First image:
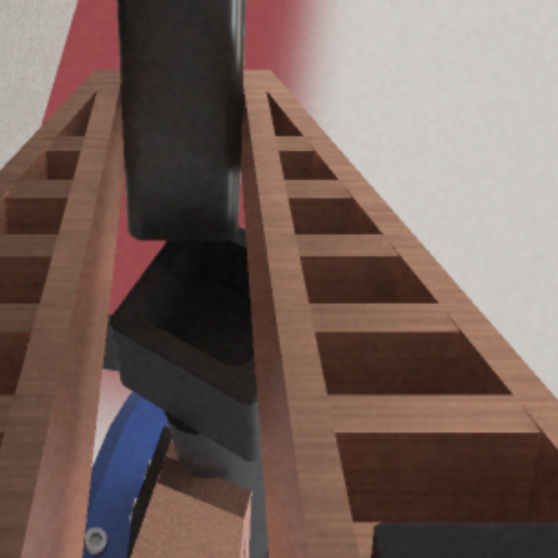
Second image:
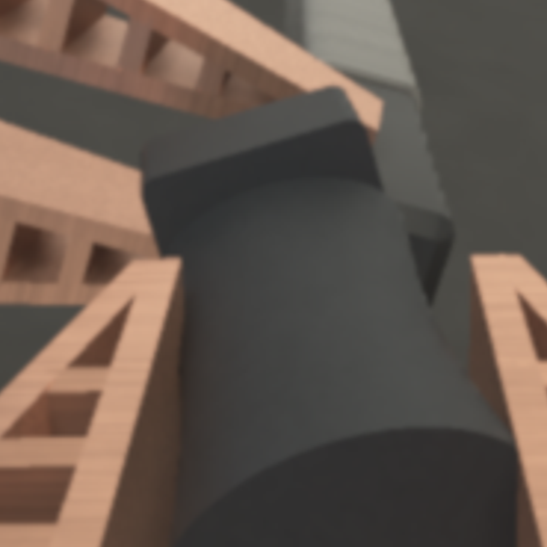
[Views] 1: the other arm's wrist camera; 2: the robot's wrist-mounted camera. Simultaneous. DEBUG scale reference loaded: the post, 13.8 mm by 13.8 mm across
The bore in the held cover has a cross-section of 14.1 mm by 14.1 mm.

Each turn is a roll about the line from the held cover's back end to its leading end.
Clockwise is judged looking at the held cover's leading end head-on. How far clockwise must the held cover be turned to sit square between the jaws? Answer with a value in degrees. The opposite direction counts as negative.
-14
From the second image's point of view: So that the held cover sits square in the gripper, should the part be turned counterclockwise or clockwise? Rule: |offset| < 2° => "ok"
clockwise
